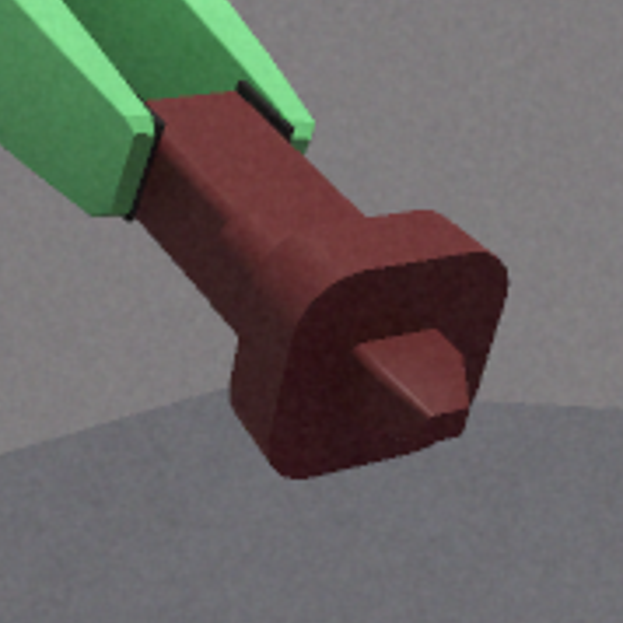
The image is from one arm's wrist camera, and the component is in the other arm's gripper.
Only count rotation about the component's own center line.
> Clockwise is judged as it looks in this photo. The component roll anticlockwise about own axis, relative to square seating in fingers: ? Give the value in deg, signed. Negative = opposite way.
9
